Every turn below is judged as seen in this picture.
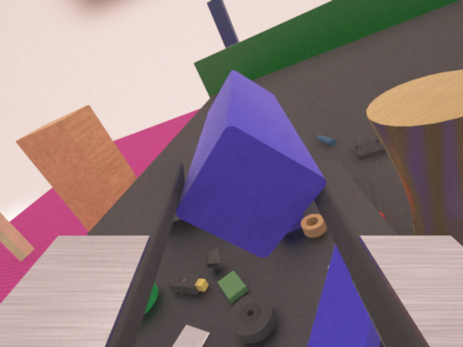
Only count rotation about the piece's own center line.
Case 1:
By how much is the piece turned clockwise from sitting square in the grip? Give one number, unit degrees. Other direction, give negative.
30
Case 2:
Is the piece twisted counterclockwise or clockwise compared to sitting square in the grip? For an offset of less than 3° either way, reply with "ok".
clockwise
